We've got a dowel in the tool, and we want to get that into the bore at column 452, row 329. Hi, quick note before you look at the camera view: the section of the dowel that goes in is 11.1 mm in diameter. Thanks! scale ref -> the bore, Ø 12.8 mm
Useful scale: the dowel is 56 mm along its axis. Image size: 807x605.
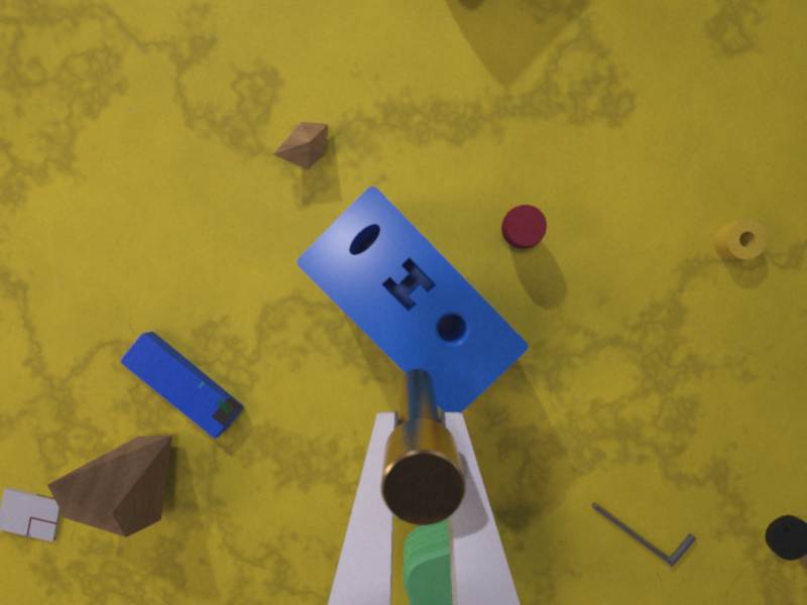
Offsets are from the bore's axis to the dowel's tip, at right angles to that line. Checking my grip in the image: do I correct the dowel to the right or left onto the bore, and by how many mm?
Right, 16.5 mm
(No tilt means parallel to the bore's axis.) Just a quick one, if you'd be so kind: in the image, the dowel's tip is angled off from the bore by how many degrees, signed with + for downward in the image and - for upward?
-6°
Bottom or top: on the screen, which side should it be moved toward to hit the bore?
top
